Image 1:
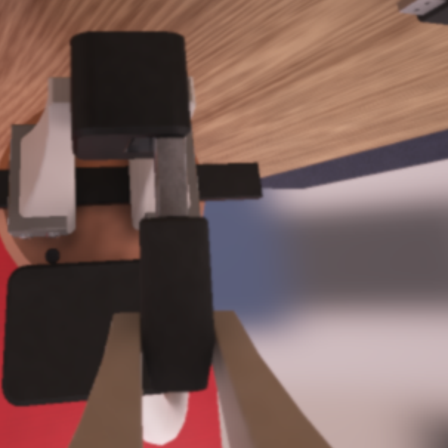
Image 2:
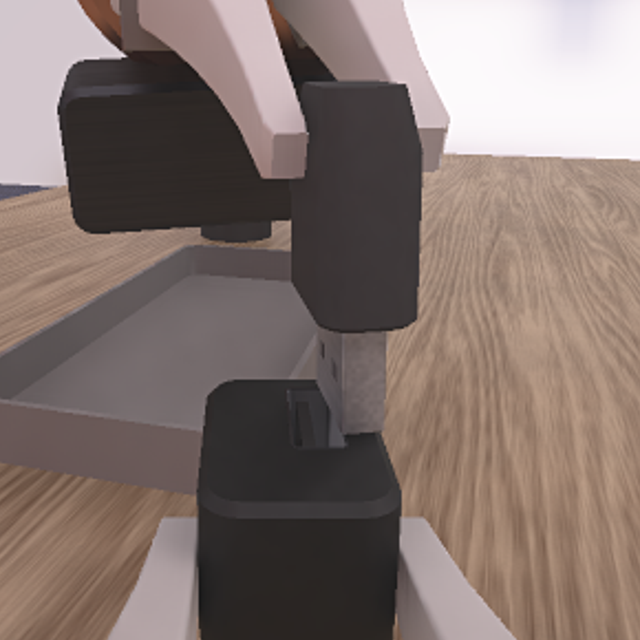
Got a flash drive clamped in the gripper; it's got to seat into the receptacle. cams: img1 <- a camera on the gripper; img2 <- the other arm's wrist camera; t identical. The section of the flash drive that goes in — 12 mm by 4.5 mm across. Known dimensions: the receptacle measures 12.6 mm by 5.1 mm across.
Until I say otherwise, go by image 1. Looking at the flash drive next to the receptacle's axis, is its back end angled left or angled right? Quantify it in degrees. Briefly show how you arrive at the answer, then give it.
Tip at x=168, y=144
30 mm back along its center line: x=175, y=344
If it were straight, that would be at x=180, y=344
The difference has a component of 4.9 px left
At about 6.78 px/mm, that's 4.9 / 6.78 = 0.7 mm
Its back end leans asin(0.7 / 30) = 1° that way, so its tip points right
So: left, 1 deg

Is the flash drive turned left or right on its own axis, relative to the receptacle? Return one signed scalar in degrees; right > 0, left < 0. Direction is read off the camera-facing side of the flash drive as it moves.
-7

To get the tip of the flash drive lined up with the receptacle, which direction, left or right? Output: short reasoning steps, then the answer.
Tip at x=168, y=144, receptacle at x=143, y=145
Gap along the axis ≈ 0.3 mm
Pushed straight in, it lands at x=168, y=142
Its miss has a component of 24.7 px right
Scale that way ≈ 6.09 px/mm
Offset = 24.7 / 6.09 = 4.1 mm
So: left

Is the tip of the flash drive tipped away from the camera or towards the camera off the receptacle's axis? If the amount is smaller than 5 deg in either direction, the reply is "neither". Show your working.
If it were straight, the flash drive would be seen about 80° from end-on
It's seen about 79° from end-on
Its back end leans 80 - 79 = 1° towards the camera, so its tip points away from the camera
So: neither
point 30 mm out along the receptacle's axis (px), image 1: x=153, y=342
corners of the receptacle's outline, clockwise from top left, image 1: x=132, y=137, x=165, y=137, x=153, y=151, x=124, y=152
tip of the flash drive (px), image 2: x=348, y=407
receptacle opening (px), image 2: x=314, y=416
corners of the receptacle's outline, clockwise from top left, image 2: x=286, y=389, x=331, y=389, x=346, y=447, x=294, y=447
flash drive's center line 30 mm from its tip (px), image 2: x=351, y=129
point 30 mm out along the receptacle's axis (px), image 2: x=321, y=134
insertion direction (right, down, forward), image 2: [0.00, 0.97, 0.24]
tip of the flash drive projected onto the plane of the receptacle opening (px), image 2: x=348, y=409
